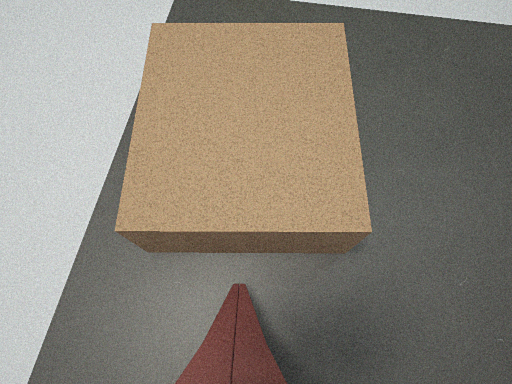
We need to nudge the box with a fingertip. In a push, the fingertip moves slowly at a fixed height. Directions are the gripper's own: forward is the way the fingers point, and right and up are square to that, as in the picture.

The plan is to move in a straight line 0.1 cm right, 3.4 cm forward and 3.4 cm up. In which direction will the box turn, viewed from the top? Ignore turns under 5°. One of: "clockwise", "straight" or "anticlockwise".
straight
